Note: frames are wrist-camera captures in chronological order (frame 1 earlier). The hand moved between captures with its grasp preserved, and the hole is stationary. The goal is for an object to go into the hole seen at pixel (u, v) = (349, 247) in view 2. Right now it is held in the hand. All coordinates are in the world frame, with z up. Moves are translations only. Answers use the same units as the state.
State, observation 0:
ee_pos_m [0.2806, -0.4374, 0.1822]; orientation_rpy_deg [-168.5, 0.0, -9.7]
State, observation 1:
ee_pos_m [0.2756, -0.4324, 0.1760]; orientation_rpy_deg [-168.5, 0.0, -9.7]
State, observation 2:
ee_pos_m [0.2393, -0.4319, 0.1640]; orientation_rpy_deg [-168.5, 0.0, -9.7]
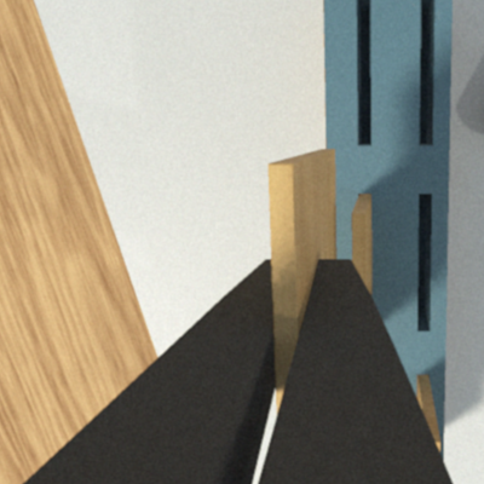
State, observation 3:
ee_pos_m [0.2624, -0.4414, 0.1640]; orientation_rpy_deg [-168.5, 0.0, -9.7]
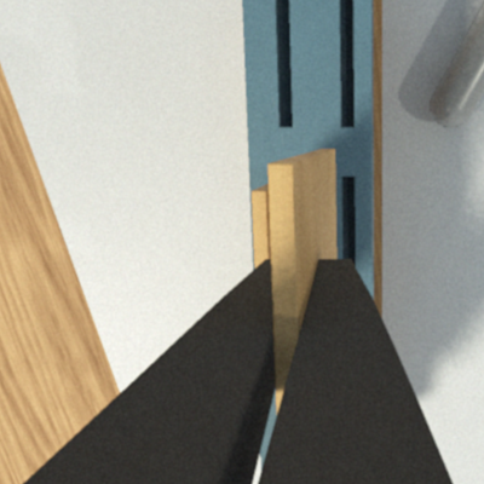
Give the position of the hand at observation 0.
[0.2806, -0.4374, 0.1822]
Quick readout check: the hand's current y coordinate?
-0.4414
